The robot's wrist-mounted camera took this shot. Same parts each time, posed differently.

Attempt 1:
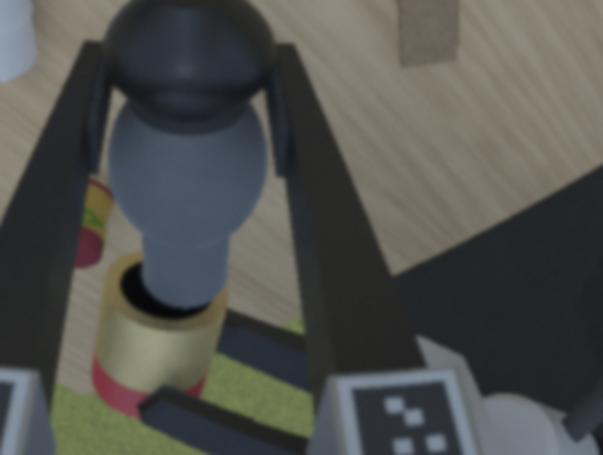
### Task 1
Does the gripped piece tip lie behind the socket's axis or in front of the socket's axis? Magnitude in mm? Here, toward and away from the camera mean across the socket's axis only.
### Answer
1.0 mm behind
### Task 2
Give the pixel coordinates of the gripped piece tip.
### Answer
[185, 276]
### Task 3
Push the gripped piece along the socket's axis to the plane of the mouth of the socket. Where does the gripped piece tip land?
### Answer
[182, 289]

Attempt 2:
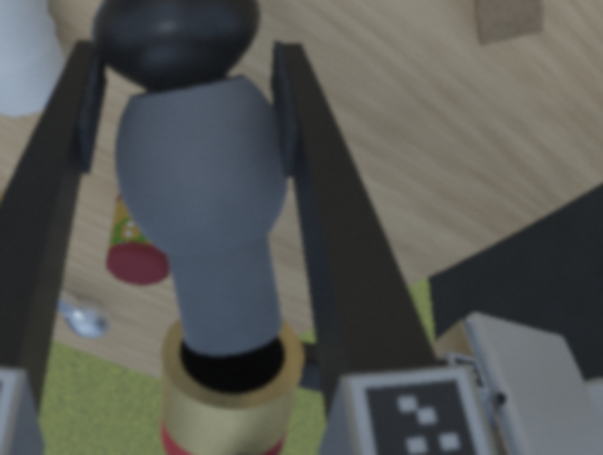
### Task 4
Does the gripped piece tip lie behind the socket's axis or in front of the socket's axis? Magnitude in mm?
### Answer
3.3 mm in front
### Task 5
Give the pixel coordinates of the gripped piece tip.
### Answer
[234, 333]
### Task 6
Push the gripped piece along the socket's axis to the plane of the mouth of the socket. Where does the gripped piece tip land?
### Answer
[231, 363]

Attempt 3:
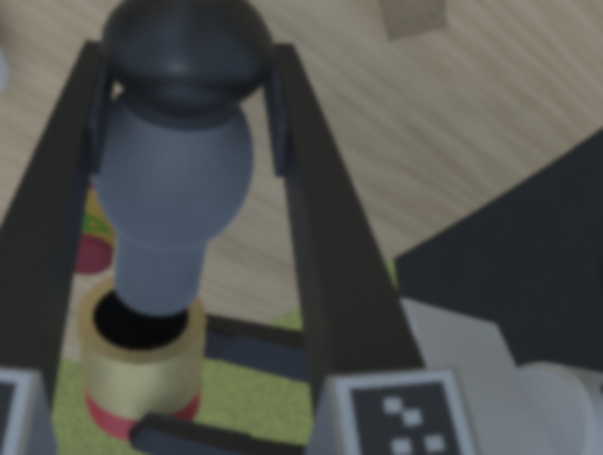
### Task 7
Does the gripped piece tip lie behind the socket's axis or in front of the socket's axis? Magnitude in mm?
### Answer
4.3 mm behind
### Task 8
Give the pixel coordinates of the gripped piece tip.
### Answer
[156, 285]
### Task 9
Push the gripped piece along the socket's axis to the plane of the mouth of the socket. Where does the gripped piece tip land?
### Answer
[156, 303]

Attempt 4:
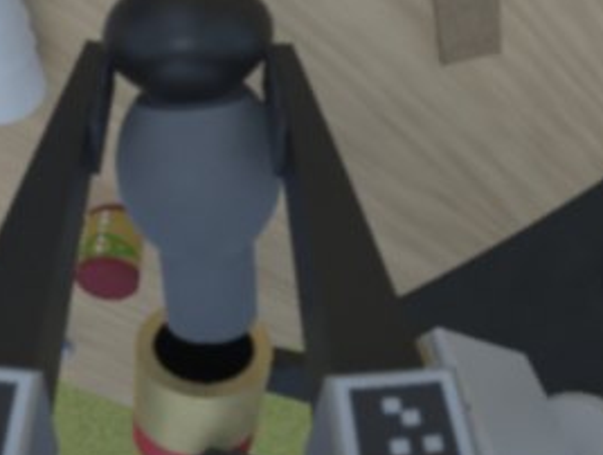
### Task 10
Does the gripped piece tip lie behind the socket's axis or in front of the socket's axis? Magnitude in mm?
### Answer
2.3 mm behind
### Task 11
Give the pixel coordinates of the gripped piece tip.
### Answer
[212, 317]
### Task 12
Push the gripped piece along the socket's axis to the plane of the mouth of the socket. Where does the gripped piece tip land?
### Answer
[209, 339]

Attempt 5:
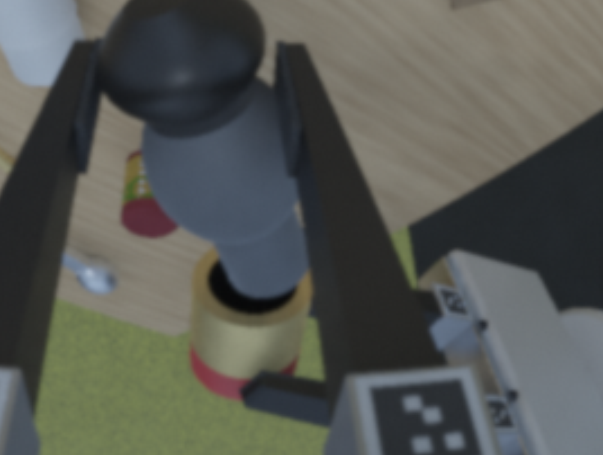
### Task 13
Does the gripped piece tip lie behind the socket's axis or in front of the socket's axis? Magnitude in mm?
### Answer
3.7 mm in front
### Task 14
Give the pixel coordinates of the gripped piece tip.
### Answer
[270, 265]
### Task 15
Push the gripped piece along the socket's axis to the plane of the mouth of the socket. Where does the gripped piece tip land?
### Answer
[267, 291]

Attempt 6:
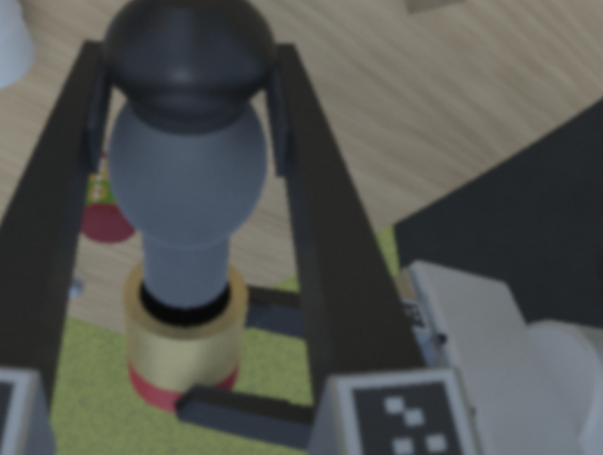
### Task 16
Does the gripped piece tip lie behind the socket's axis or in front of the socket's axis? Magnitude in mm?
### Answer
0.0 mm
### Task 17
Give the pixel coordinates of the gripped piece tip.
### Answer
[185, 276]
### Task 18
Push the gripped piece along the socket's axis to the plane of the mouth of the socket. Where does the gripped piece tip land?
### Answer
[185, 292]

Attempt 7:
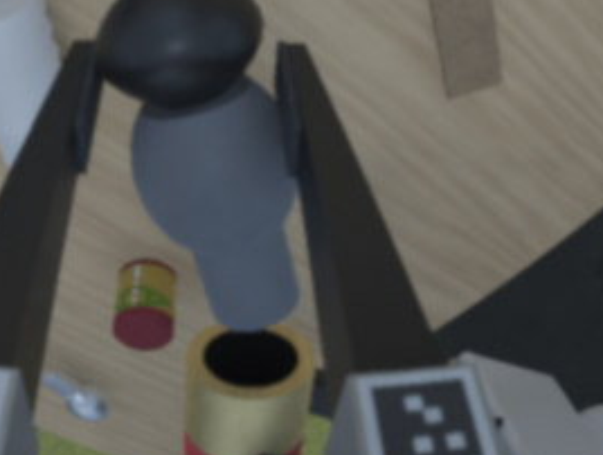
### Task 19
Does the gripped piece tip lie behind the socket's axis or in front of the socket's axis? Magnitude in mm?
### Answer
1.9 mm in front
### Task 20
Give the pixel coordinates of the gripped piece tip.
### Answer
[256, 303]
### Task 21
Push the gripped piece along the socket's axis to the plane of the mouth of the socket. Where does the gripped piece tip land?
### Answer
[252, 361]

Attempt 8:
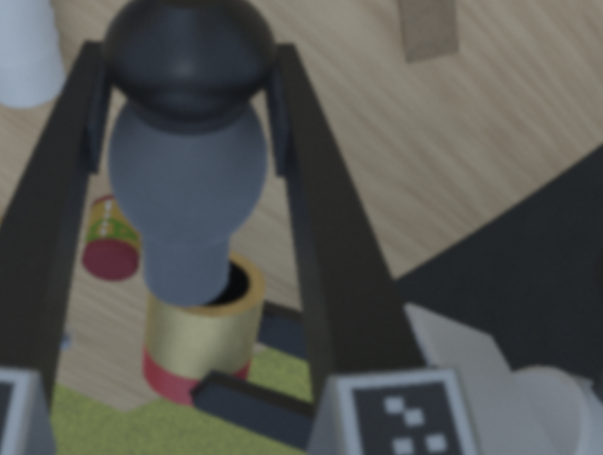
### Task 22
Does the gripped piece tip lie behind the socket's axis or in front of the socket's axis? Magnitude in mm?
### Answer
14.0 mm in front
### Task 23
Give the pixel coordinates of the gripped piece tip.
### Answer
[185, 276]
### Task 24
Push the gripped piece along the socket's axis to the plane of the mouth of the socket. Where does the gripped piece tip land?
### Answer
[181, 307]
